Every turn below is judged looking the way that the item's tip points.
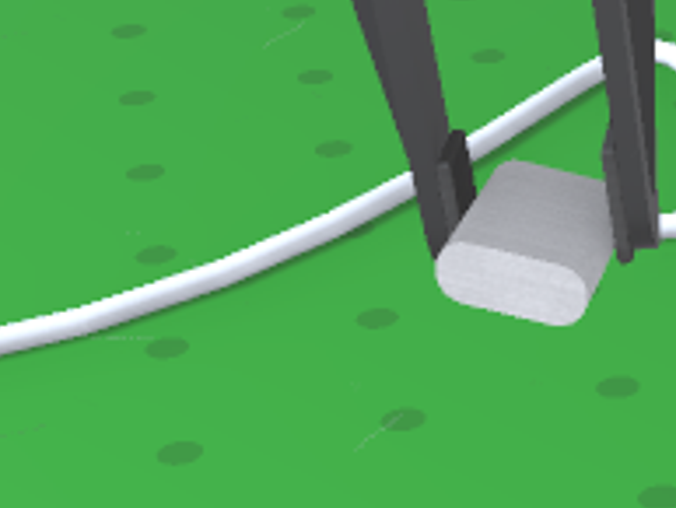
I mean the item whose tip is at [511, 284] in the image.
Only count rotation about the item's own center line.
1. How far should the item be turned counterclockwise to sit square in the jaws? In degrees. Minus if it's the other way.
-17
